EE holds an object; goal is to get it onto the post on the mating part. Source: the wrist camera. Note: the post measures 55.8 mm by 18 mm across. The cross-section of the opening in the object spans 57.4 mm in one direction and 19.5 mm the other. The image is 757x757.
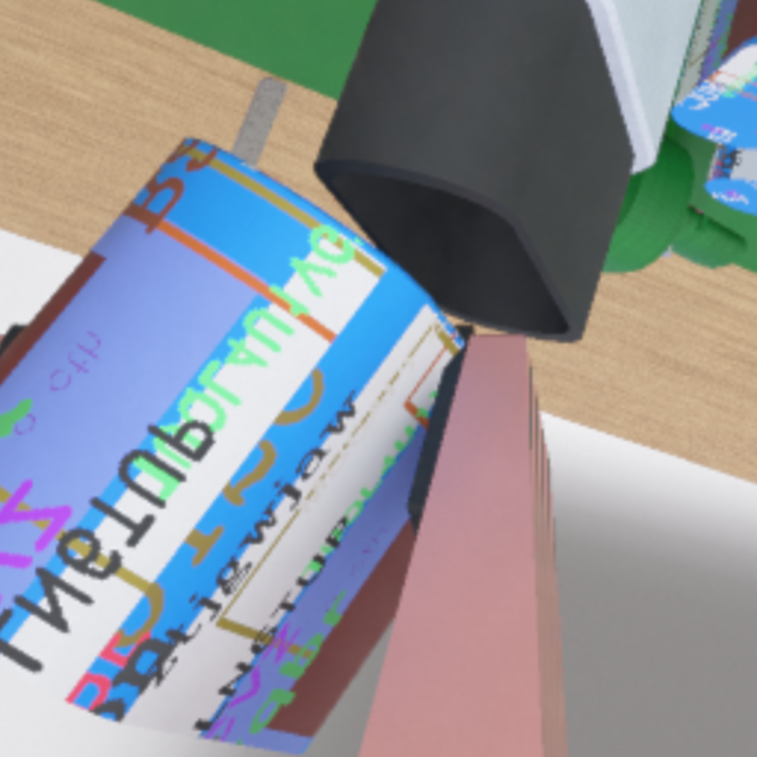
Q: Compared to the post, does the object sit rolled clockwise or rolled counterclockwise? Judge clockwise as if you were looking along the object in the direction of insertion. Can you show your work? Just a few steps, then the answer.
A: Across its leading end, its midline runs from (271, 234) to (485, 366)
Matched to the post, that would run from (270, 233) to (485, 367)
So it's rolled about 2° counterclockwise
=> Counterclockwise
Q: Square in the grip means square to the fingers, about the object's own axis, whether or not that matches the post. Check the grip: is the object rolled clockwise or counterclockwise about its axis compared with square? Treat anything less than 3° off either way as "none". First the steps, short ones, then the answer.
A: Across its leading end, its midline runs from (271, 234) to (485, 366)
Square in the fingers, that would run from (272, 235) to (484, 366)
So it's rolled about 1° clockwise
=> none
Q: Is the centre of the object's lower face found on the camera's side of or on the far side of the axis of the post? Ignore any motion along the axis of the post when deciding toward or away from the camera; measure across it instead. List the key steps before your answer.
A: Leading end at (376, 299), post at (463, 264)
Gap along the axis ≈ 6.4 mm
Pushed straight on, it lands at (400, 232)
Its miss has a component of 12.5 px towards the camera
Scale that way ≈ 2.42 px/mm
Offset = 12.5 / 2.42 = 5.2 mm
=> Camera's side
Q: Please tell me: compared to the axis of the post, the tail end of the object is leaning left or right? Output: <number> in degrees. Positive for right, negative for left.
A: -18
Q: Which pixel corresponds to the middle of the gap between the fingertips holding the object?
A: (265, 388)
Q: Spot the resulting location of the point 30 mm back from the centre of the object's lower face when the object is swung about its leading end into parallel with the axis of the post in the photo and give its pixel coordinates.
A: (252, 649)
